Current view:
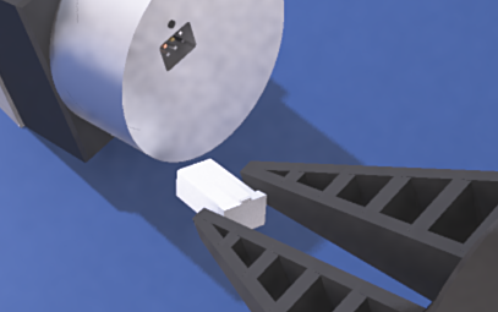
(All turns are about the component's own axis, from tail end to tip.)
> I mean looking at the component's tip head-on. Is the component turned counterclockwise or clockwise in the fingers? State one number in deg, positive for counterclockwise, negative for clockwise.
20.5

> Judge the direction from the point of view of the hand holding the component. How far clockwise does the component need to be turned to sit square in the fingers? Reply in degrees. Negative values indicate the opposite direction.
-20.5
